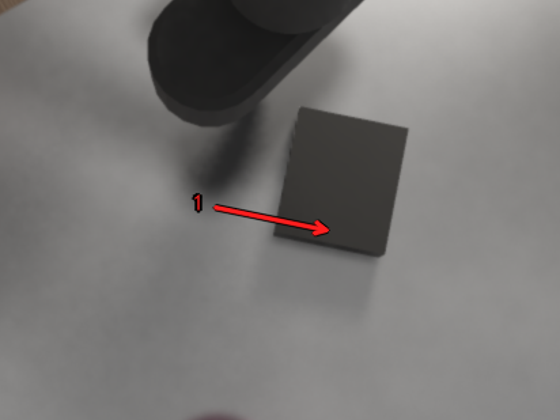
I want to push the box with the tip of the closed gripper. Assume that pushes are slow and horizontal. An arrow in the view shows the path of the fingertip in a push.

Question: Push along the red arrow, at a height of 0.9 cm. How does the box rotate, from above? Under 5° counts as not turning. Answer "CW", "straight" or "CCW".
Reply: CCW
